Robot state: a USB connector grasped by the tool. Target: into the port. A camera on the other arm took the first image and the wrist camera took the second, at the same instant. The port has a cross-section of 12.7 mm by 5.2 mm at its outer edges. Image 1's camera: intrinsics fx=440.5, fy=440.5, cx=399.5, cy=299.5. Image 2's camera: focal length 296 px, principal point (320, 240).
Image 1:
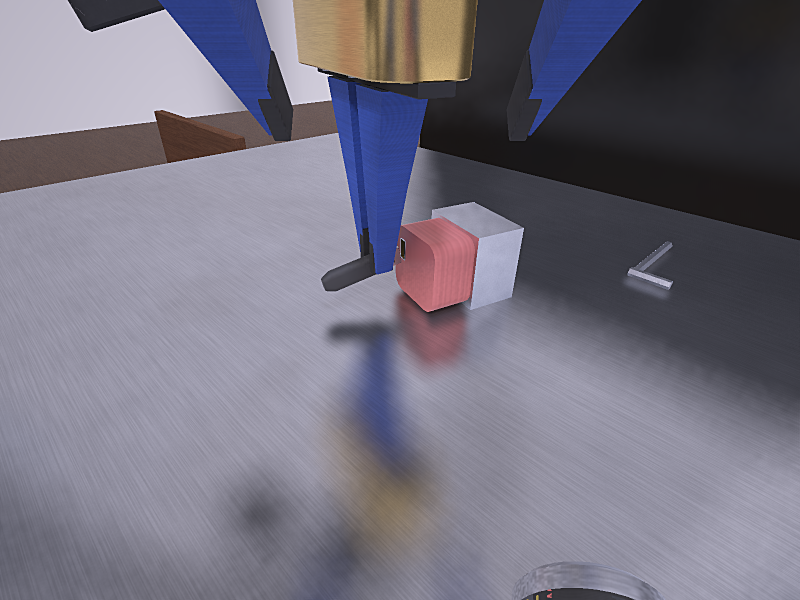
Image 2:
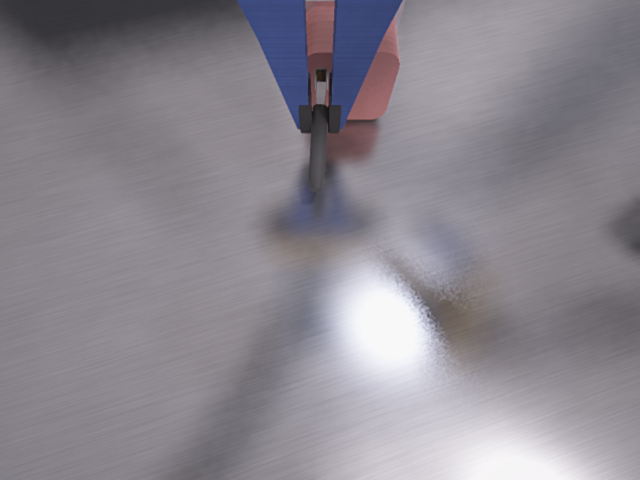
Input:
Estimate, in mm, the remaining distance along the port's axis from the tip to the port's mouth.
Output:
3.1 mm

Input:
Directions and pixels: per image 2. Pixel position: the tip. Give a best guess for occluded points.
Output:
(321, 88)

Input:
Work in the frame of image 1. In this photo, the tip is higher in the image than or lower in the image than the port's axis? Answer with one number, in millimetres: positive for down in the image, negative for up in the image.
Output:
2.1

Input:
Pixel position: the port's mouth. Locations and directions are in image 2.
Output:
(321, 79)

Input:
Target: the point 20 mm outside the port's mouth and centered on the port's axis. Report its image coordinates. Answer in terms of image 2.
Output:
(321, 112)

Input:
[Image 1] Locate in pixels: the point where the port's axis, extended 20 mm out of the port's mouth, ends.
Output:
(375, 255)

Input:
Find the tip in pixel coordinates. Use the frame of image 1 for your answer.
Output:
(398, 253)

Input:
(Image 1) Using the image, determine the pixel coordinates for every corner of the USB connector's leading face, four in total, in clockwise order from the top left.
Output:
(395, 244), (398, 247), (402, 262), (399, 259)

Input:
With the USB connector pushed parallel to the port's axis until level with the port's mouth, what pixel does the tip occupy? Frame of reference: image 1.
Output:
(403, 252)

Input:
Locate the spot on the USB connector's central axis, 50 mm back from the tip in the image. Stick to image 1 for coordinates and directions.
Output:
(328, 282)

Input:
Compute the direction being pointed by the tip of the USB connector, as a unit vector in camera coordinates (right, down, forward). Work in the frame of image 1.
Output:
[0.88, -0.40, 0.25]

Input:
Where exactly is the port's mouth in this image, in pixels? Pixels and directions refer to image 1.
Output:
(402, 249)

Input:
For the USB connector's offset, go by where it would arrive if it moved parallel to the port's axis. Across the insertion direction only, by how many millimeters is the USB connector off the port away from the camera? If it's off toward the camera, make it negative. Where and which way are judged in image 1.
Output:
+1.0 mm

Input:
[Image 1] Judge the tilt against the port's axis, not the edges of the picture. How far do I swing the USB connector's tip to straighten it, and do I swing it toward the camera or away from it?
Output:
9.0°, away from the camera

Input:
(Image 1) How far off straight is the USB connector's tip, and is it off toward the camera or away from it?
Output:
9.0°, toward the camera

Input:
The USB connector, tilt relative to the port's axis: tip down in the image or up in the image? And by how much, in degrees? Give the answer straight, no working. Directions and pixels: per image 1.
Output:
up, 9.3°

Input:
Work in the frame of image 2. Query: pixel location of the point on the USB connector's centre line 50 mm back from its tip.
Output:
(316, 183)

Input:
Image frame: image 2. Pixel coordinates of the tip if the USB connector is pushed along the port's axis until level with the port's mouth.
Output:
(321, 83)

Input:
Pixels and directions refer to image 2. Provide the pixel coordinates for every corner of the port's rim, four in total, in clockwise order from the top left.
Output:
(316, 69), (326, 69), (326, 89), (316, 89)
